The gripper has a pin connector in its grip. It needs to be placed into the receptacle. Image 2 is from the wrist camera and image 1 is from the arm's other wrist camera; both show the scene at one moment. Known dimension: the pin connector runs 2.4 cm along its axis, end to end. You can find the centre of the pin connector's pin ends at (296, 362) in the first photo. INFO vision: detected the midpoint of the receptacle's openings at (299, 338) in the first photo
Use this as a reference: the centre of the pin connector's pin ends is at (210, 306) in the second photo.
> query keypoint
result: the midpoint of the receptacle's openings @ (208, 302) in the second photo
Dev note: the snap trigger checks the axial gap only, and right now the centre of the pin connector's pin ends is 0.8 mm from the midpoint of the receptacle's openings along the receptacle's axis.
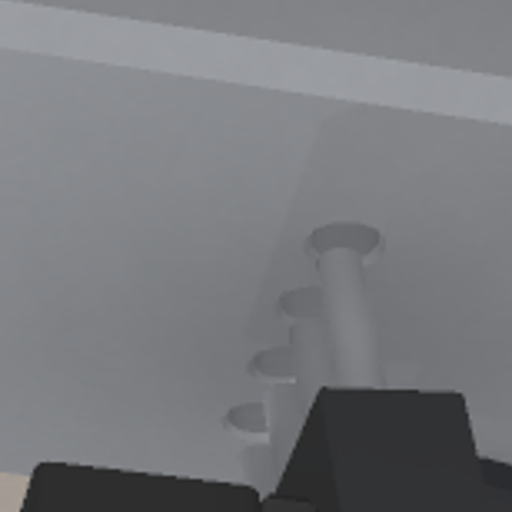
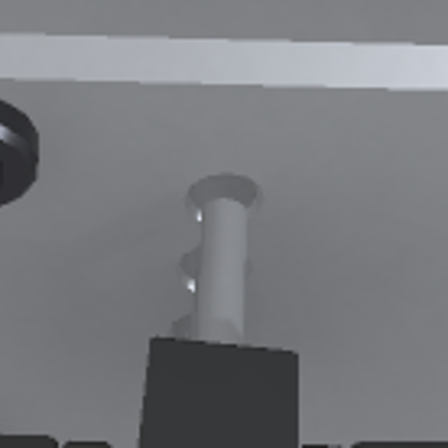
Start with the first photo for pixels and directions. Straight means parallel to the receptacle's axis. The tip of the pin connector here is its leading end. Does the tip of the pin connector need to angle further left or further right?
Further right
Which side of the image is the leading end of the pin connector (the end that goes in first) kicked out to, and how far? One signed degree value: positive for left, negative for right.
7°
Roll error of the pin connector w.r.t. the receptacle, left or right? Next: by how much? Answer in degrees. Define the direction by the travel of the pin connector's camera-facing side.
left, 1 degree
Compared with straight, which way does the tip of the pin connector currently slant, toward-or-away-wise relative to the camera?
Away from the camera
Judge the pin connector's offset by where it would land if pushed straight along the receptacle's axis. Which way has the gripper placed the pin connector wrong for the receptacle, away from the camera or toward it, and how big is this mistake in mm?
Away from the camera, 0.8 mm.
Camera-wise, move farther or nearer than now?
Nearer
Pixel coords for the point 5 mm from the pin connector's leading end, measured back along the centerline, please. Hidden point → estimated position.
(312, 459)
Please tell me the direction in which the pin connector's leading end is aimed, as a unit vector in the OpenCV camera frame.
[-0.10, -0.64, 0.76]
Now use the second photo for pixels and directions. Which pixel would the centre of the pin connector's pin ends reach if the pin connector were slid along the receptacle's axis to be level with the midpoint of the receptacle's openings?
(209, 292)
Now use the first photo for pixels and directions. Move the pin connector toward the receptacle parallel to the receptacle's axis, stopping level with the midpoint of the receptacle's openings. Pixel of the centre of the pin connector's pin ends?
(296, 347)
